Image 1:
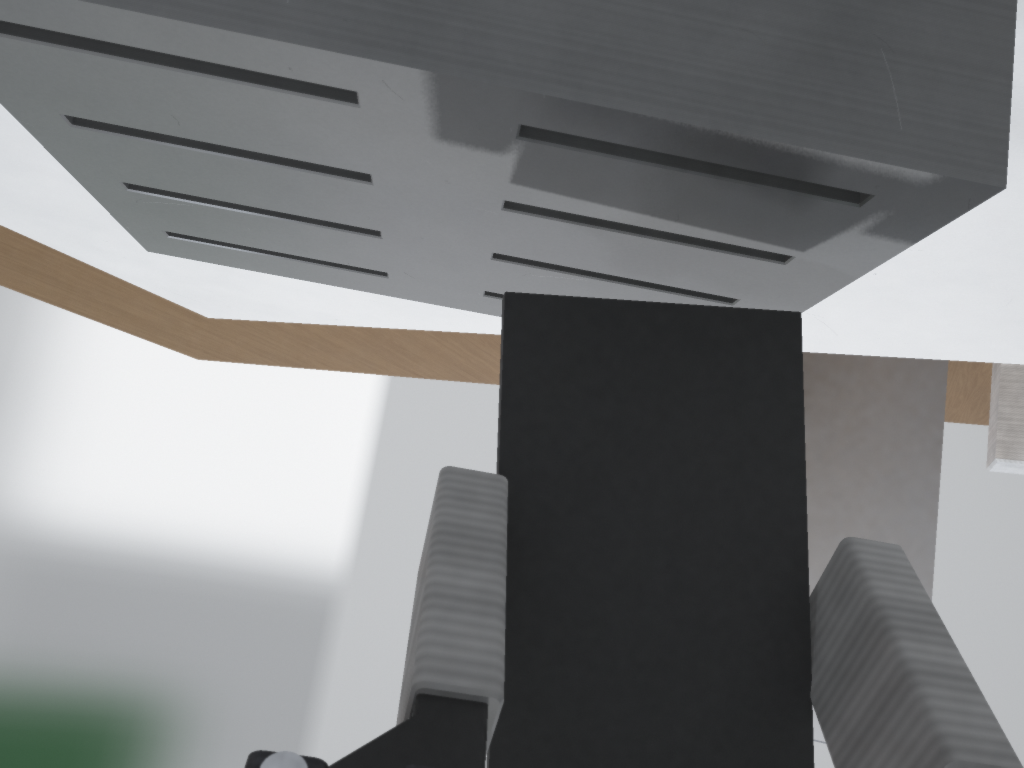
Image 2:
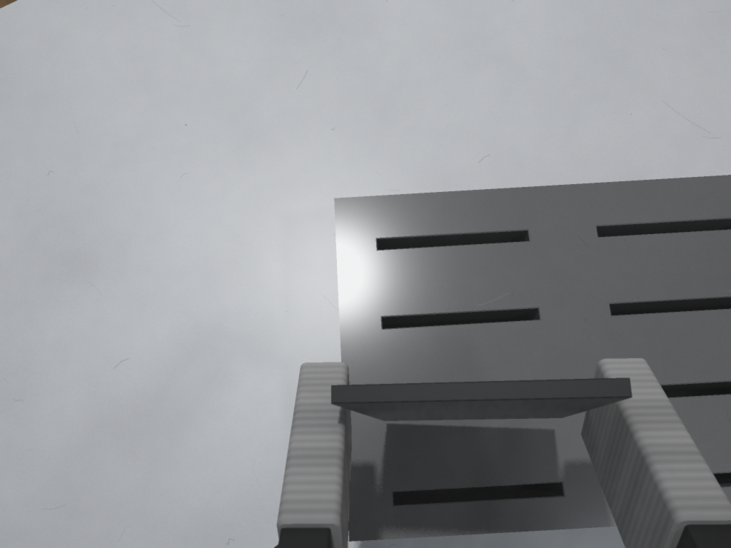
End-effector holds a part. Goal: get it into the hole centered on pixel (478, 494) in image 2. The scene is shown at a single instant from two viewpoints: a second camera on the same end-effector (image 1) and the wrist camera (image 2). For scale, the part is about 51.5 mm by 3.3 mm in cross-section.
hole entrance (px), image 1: [694, 167]
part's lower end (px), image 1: [653, 304]
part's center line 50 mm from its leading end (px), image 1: [653, 606]
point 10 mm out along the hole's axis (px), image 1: [686, 231]
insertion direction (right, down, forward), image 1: [0.16, -0.97, 0.19]
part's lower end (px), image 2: [470, 413]
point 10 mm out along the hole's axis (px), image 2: [483, 496]
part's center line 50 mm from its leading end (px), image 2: [473, 401]
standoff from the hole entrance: 14.0 mm
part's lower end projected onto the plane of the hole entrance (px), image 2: [464, 416]
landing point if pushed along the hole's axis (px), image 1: [664, 227]
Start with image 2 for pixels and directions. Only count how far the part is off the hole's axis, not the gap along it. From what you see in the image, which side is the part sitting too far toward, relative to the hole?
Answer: The left
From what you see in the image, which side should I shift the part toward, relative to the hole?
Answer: The right
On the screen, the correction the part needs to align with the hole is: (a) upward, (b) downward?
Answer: (b) downward
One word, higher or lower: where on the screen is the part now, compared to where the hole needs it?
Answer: higher
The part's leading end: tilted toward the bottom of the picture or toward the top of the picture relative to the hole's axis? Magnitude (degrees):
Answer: 0 degrees
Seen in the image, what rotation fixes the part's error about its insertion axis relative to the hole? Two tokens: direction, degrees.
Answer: anticlockwise 3
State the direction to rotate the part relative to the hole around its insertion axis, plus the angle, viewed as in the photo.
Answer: counterclockwise, 3°
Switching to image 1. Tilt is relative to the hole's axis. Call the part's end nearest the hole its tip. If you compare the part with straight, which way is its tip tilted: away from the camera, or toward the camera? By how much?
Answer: Toward the camera, 2 degrees
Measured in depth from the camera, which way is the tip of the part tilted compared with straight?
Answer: Toward the camera
